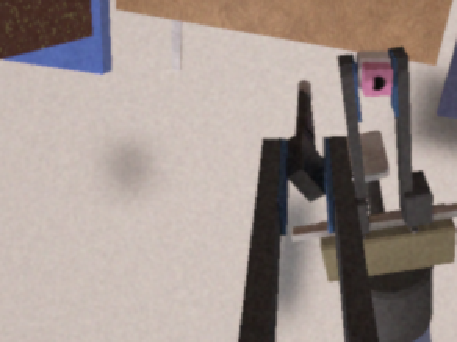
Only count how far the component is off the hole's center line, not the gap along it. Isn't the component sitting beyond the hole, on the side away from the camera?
No

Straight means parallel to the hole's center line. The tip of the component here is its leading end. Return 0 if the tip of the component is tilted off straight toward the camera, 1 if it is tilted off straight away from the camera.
0

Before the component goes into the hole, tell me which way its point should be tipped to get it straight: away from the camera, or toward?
Away

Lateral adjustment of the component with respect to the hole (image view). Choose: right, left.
Right

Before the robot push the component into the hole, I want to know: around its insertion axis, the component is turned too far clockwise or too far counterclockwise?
Too far counterclockwise
